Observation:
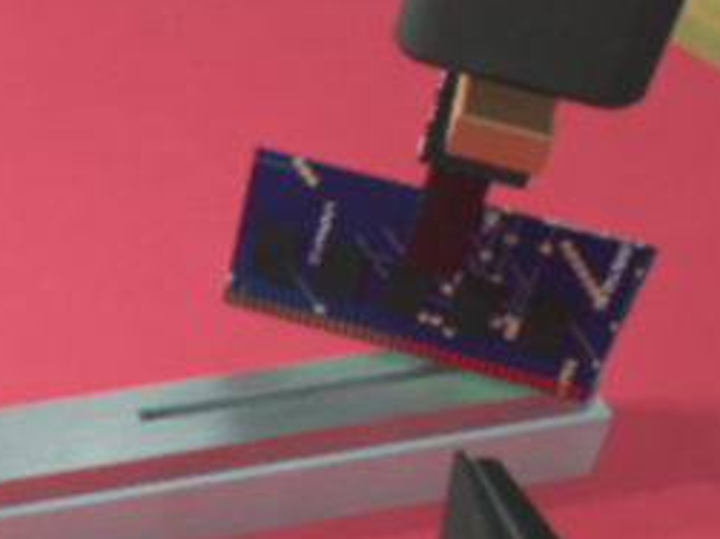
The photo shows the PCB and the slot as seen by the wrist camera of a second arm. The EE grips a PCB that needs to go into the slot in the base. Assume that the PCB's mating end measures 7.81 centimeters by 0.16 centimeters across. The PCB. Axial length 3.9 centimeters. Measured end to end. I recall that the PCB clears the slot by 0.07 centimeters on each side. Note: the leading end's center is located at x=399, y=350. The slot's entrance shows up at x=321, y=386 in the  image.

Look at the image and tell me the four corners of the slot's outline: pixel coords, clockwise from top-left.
x=140, y=409, x=492, y=354, x=498, y=364, x=143, y=420
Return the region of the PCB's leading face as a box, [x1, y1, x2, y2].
[229, 301, 576, 402]
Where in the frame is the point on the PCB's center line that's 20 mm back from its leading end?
x=424, y=276
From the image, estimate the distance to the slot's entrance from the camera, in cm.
28.2 cm
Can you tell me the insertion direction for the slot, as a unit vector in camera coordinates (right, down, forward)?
[0.02, 0.70, 0.71]
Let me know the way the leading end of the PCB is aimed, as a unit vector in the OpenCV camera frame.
[-0.10, 0.74, 0.66]
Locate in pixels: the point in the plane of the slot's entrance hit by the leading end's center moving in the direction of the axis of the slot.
x=394, y=371
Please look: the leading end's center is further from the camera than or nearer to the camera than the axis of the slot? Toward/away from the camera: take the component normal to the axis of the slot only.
Further
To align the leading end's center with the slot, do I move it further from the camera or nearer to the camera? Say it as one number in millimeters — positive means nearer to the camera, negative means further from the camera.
+8.5
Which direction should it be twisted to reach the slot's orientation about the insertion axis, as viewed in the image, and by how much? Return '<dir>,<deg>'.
counterclockwise,29
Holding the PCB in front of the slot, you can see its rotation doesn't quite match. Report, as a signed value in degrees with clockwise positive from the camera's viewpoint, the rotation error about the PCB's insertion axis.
+29 degrees
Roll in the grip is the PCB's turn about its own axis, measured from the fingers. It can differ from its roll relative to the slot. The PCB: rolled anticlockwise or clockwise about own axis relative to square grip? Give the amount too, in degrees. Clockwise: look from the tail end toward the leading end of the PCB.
0 deg
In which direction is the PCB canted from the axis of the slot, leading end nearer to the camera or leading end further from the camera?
Nearer
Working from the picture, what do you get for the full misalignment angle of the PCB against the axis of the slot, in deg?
8 deg
